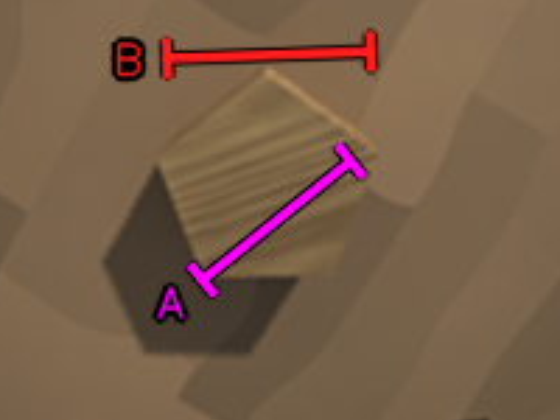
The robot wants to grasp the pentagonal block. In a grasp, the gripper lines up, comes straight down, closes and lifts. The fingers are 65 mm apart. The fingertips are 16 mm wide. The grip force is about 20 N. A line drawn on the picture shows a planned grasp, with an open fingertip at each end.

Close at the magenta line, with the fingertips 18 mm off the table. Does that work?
No
